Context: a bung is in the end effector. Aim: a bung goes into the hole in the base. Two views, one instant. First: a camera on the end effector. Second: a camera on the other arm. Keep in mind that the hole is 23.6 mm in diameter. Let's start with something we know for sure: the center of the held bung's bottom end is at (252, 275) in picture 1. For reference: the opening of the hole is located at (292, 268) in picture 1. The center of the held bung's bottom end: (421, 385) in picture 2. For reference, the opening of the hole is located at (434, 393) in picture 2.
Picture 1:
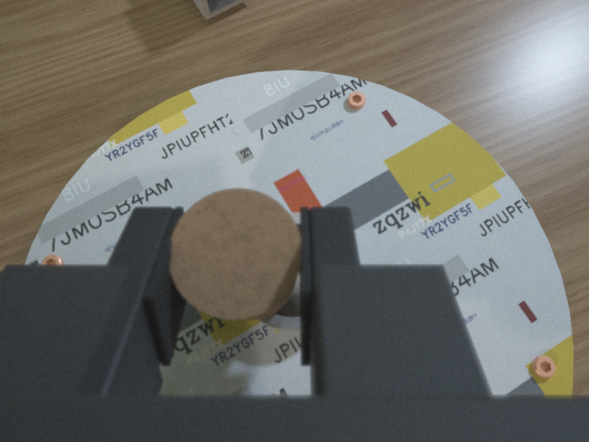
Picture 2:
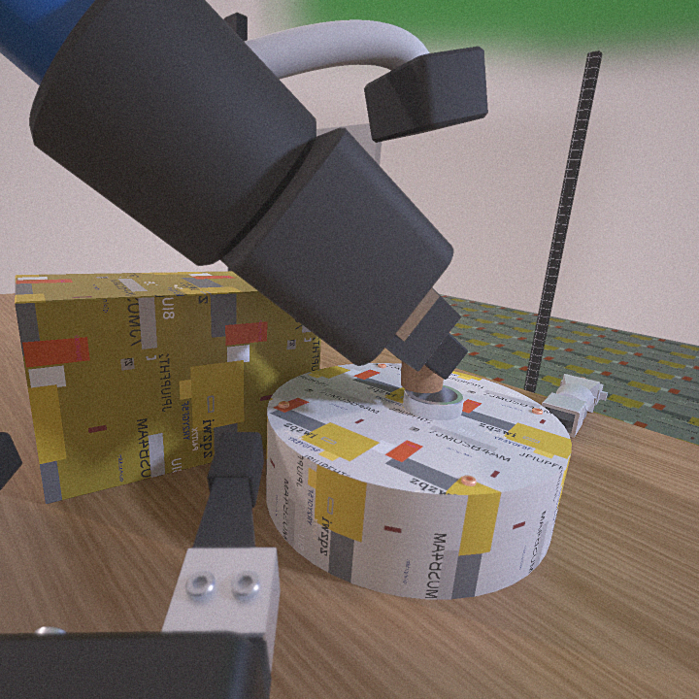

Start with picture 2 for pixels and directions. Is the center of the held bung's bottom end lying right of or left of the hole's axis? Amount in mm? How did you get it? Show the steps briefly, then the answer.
Lower end at (421, 385), hole at (434, 393)
Gap along the axis ≈ 0.5 mm
Pushed straight in, it lands at (421, 386)
Its miss has a component of 13.4 px left
Scale that way ≈ 1.98 px/mm
Offset = 13.4 / 1.98 = 6.8 mm
Answer: 6.8 mm left
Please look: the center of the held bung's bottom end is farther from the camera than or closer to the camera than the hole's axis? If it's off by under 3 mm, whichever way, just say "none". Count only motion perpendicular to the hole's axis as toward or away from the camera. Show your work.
Lower end at (421, 385), hole at (434, 393)
Gap along the axis ≈ 0.5 mm
Pushed straight in, it lands at (421, 386)
Its miss has a component of 5.0 px farther from the camera
Scale that way ≈ 0.69 px/mm
Offset = 5.0 / 0.69 = 7.2 mm
Answer: farther
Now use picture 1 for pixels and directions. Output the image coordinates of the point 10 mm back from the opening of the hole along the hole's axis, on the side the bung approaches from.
(291, 261)
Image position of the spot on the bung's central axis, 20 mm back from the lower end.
(243, 261)
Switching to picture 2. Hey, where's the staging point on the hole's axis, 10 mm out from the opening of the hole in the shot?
(436, 374)
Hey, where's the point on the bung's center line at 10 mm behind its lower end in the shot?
(423, 367)
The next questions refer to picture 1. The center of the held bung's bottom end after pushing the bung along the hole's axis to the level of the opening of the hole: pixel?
(252, 275)
